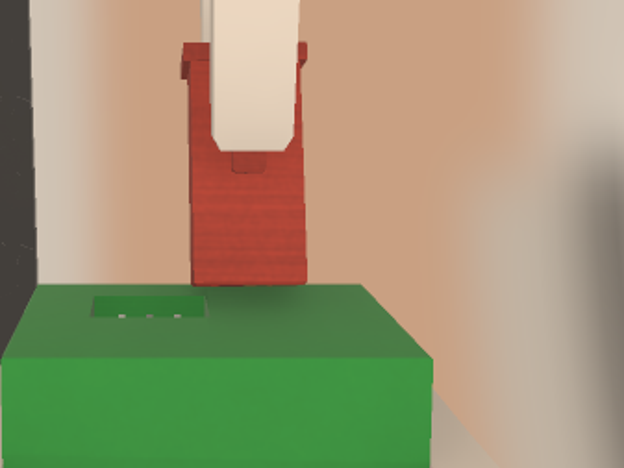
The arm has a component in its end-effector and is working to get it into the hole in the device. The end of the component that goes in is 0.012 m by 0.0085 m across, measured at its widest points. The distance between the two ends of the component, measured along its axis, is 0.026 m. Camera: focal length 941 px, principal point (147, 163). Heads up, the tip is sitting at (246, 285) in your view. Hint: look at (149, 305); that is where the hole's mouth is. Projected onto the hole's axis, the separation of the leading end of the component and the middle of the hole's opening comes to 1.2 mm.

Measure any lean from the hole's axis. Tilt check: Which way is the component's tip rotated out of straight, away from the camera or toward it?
The tip is rotated 15° toward the camera.

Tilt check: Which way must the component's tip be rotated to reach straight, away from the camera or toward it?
The tip must be rotated 15° away from the camera.

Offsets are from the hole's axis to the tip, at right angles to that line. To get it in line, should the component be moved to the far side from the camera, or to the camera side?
To the camera side, 4.6 mm.

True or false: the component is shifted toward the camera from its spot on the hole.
False

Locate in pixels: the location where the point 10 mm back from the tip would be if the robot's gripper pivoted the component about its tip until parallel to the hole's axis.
(247, 195)
